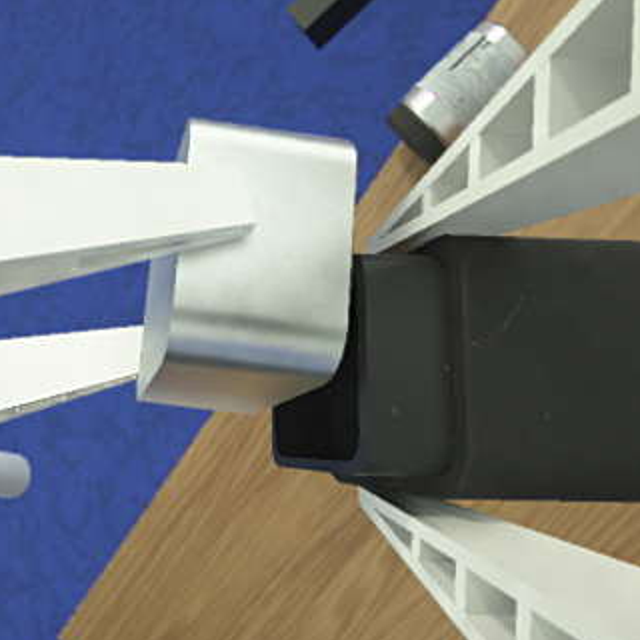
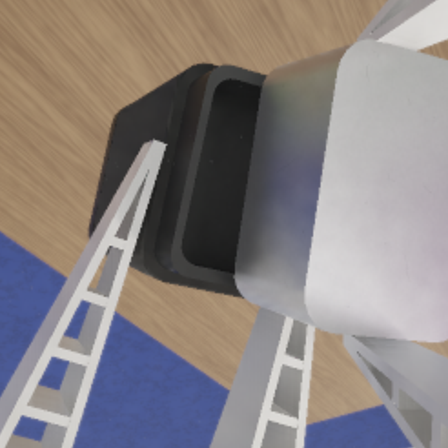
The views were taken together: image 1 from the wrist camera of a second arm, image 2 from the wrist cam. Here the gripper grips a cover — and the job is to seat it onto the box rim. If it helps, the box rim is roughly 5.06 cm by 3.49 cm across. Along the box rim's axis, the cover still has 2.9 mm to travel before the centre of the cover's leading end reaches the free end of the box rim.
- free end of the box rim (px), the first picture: (309, 376)
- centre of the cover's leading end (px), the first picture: (291, 298)
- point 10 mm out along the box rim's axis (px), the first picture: (256, 375)
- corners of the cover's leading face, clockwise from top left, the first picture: (360, 120), (346, 375), (245, 418), (259, 253)
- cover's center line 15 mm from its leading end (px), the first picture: (214, 288)
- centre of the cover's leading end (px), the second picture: (320, 192)
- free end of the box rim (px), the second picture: (257, 182)
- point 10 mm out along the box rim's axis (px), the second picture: (278, 181)
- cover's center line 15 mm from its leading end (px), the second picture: (366, 194)
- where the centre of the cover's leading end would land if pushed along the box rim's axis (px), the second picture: (313, 192)
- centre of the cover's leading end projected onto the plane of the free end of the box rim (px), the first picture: (306, 299)

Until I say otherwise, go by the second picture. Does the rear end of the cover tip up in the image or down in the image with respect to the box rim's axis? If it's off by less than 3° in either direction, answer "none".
none

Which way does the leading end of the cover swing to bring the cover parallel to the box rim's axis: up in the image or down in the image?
down

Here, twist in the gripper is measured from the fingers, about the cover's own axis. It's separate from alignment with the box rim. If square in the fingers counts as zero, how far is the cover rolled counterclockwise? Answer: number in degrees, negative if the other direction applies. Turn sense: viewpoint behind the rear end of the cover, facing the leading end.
-7

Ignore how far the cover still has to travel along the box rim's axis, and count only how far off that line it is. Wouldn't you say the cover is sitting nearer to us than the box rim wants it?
No

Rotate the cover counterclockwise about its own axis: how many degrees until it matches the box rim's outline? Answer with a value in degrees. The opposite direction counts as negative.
-4

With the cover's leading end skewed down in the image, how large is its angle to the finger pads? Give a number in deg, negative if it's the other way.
0

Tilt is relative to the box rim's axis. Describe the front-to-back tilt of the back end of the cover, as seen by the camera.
Leaning away from the camera

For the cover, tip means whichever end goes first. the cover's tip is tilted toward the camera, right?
yes

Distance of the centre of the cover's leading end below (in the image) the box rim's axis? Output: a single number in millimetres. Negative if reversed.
+3

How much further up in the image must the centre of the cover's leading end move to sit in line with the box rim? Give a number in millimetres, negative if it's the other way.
+3

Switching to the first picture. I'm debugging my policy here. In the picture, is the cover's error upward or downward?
Upward

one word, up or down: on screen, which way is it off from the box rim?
up

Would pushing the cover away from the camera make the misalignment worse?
Yes

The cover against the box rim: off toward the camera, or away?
away
